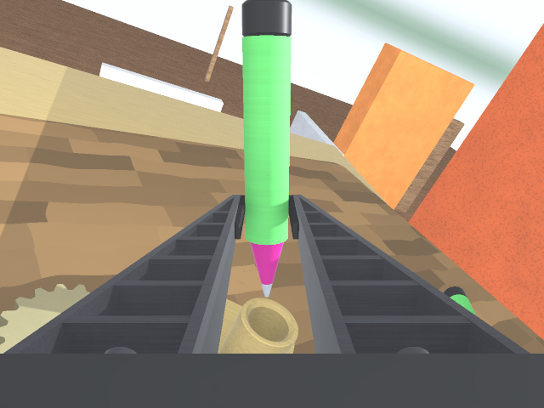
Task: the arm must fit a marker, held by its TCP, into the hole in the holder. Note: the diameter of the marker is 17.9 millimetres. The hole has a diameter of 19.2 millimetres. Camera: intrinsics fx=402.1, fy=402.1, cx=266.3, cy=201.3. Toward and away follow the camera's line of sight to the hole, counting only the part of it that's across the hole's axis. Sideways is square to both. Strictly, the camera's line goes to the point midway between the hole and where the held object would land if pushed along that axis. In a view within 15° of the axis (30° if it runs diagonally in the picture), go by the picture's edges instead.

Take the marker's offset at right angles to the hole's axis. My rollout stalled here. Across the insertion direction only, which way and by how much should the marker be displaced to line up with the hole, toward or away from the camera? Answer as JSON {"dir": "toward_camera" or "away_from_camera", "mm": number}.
{"dir": "toward_camera", "mm": 5.0}
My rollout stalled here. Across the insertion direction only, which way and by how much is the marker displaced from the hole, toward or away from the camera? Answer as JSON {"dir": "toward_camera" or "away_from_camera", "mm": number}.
{"dir": "away_from_camera", "mm": 5.0}
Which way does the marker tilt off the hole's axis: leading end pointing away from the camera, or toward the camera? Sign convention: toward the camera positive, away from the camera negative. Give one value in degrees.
4
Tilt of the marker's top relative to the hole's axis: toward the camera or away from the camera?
away
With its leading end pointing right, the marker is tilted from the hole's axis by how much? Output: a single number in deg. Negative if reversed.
25
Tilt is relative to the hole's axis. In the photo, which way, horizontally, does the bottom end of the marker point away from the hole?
Right
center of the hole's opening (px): (270, 320)
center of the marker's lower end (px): (266, 296)
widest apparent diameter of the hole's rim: 45 px
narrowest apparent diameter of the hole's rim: 29 px
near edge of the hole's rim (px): (263, 334)
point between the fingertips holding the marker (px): (266, 201)
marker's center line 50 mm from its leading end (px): (266, 186)
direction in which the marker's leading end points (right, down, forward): [0.00, 0.96, 0.29]
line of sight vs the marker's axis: 60°
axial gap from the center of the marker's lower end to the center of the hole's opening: 6.4 mm
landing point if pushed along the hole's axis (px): (261, 306)
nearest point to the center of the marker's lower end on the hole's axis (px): (276, 310)
